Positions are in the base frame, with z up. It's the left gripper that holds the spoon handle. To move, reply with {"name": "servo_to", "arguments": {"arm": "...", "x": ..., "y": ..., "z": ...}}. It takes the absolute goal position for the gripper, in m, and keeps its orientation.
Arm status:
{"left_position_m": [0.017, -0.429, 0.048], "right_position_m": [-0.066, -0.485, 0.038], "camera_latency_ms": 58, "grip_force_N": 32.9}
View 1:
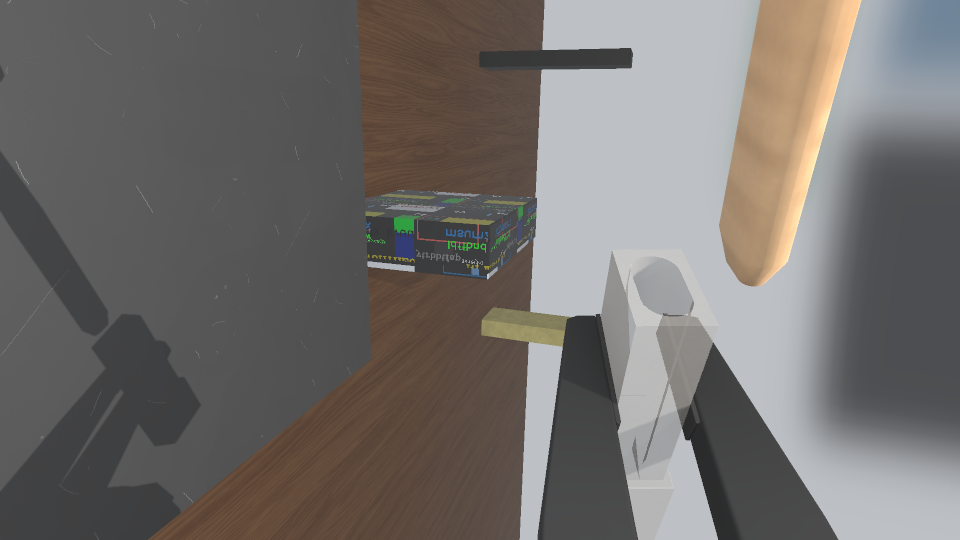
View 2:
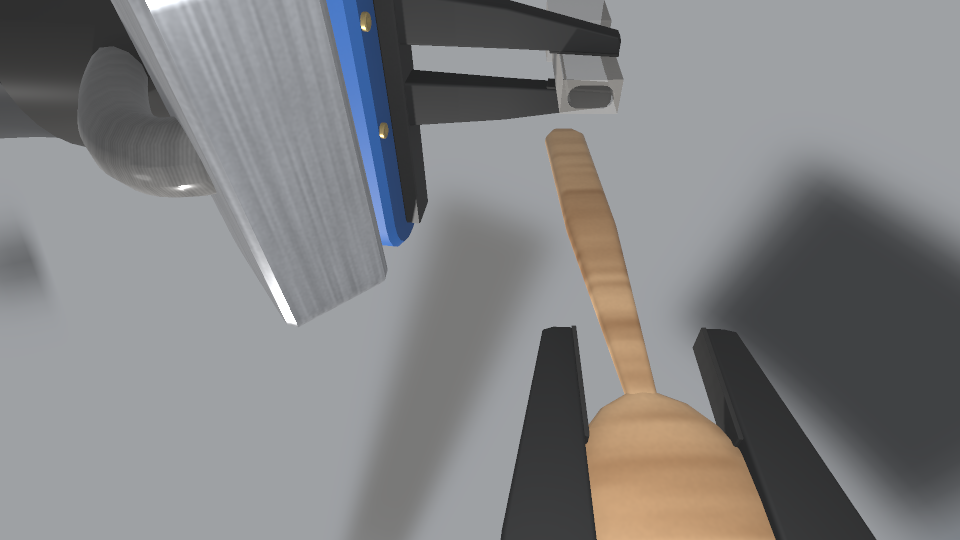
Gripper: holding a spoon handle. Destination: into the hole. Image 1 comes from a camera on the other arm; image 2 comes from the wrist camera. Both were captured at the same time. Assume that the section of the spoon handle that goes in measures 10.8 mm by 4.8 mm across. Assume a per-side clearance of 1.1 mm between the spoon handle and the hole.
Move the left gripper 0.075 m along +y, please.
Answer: {"name": "servo_to", "arguments": {"arm": "left", "x": 0.017, "y": -0.354, "z": 0.048}}
